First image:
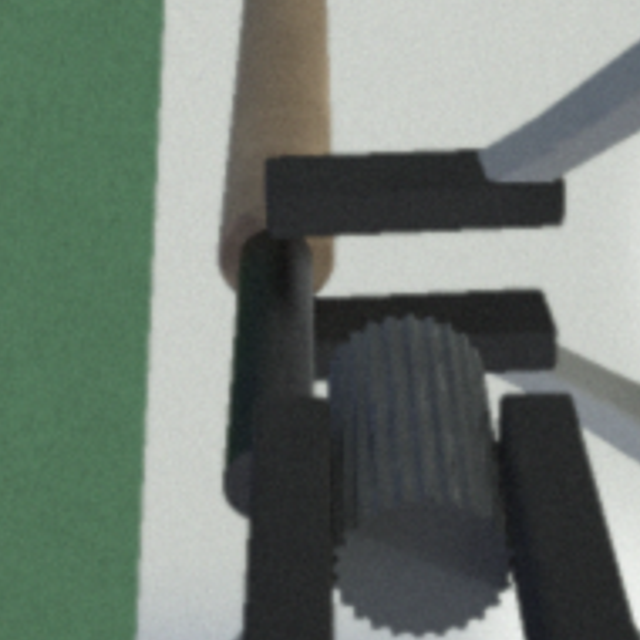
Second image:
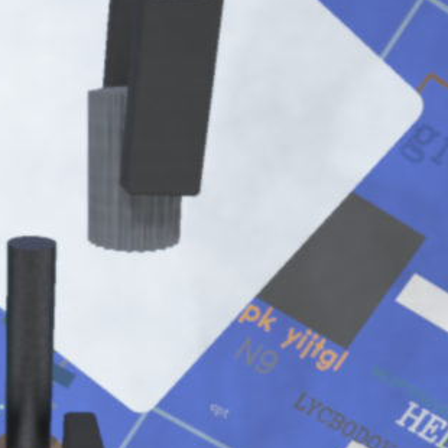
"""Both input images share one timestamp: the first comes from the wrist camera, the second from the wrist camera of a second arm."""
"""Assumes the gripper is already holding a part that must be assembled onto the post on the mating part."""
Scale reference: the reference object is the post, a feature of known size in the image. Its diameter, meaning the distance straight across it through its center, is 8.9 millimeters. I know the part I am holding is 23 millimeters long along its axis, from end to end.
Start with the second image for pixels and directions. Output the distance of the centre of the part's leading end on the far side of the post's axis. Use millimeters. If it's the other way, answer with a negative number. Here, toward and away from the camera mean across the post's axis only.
-10.4
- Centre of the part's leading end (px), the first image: (405, 379)
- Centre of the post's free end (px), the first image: (268, 486)
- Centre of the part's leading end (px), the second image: (133, 239)
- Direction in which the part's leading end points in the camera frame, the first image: [-0.01, -0.41, 0.91]
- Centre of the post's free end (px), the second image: (31, 242)
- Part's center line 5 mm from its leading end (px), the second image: (133, 208)
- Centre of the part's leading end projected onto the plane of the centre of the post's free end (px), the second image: (131, 265)
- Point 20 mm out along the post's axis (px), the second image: (34, 128)
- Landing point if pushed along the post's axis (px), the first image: (403, 352)
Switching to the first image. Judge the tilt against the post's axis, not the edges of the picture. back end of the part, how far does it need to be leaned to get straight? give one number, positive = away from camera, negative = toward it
-2°
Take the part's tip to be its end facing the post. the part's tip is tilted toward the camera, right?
yes
